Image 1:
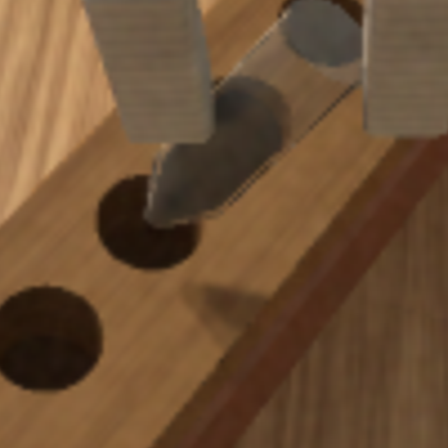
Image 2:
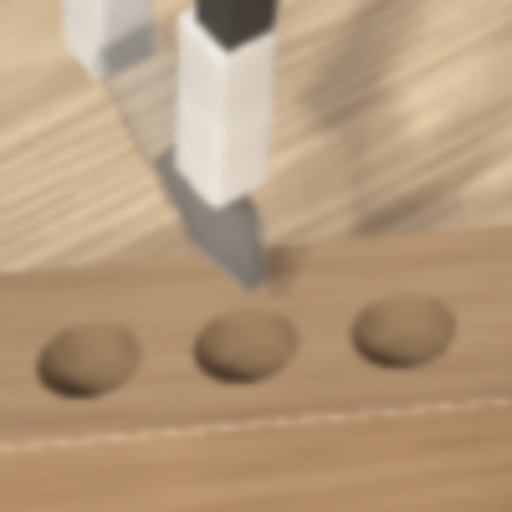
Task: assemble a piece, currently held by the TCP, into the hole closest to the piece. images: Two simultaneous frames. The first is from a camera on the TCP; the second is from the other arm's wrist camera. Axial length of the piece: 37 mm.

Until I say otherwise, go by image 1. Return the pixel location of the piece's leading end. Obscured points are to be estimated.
(155, 218)

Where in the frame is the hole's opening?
(150, 221)

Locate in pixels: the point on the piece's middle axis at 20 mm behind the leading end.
(241, 130)

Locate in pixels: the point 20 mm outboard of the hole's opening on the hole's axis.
(164, 142)

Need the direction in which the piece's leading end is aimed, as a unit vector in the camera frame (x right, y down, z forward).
[-0.56, 0.44, 0.70]

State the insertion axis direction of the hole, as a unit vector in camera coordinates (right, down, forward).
[-0.20, 0.41, 0.89]

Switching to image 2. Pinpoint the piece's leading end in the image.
(258, 288)

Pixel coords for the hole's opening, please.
(245, 345)

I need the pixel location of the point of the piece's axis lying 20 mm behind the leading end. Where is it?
(190, 158)

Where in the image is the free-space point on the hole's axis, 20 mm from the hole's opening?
(224, 231)

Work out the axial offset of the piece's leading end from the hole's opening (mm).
8

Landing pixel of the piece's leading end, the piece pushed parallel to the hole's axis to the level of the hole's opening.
(266, 331)

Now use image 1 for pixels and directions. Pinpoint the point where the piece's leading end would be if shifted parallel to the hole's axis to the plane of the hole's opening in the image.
(150, 245)

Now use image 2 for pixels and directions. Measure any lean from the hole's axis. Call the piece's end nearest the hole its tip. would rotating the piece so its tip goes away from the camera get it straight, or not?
yes

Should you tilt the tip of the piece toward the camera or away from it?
away

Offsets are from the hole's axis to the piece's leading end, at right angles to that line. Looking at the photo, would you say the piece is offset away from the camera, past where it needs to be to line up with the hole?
Yes

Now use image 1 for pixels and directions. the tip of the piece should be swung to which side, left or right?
right

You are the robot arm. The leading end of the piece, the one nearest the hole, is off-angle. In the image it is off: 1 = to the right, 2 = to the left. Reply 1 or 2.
2
